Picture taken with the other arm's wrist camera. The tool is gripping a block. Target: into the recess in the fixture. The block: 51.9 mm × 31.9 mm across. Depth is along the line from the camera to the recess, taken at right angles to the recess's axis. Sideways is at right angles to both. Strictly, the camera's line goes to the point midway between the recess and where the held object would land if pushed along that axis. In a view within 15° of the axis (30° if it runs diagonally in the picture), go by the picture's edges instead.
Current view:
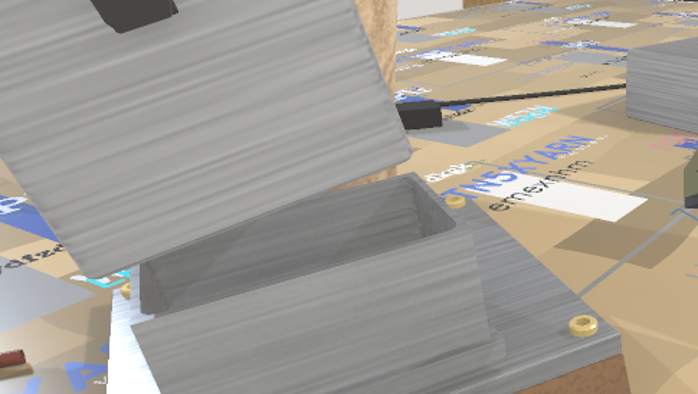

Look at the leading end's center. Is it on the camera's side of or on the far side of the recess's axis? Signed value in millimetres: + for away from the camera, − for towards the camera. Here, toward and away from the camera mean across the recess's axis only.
-4
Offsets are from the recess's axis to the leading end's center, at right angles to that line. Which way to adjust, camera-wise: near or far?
Far.
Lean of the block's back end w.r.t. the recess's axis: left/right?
left
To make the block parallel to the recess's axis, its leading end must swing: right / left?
left
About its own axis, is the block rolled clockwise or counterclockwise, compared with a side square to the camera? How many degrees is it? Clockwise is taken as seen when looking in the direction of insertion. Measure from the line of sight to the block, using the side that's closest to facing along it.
8 deg clockwise
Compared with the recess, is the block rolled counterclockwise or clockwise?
clockwise
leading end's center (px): (256, 186)
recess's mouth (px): (295, 235)
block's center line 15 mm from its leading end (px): (212, 103)
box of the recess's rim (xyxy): [139, 175, 460, 318]
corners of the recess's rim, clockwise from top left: (139, 243), (409, 175), (460, 227), (140, 318)
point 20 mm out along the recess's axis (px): (263, 129)
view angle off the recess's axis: 68 deg
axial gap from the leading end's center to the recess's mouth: 12 mm
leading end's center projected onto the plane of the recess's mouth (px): (276, 249)
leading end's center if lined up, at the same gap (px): (277, 174)
